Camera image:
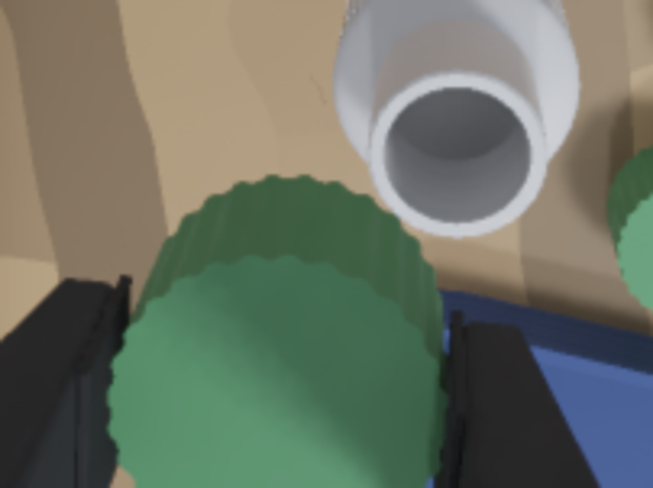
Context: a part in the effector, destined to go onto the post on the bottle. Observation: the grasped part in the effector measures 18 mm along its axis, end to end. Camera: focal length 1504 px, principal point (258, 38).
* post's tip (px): (456, 156)
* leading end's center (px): (293, 314)
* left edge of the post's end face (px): (367, 148)
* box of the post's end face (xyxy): [367, 72, 547, 237]
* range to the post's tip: 16.4 cm
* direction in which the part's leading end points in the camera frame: [0.09, -0.24, 0.97]
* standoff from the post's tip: 38.1 mm
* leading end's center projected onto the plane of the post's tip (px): (325, 149)
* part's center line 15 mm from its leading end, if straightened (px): (274, 409)

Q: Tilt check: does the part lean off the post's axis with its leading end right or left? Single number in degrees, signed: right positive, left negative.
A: -1

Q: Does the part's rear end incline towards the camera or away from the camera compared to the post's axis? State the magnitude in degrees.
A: towards, 4°

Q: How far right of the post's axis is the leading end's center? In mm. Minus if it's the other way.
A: -14.1

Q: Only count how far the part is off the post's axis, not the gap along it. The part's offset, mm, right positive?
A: -14.1 mm
